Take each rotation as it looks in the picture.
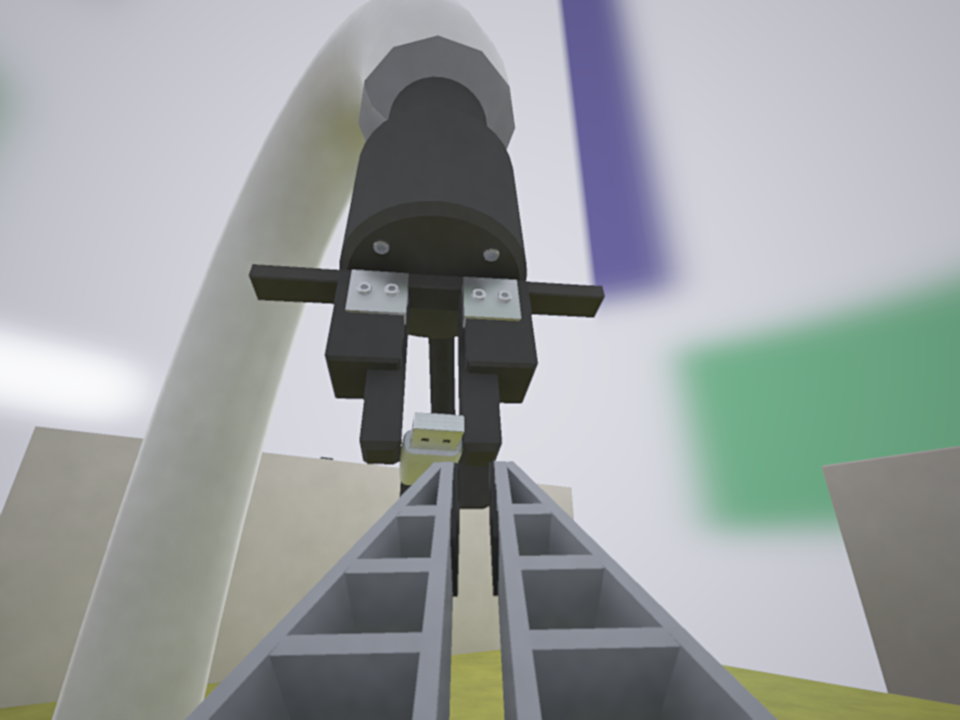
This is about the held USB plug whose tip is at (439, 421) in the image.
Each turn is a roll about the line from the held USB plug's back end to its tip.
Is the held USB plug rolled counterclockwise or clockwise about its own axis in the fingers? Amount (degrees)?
1° clockwise
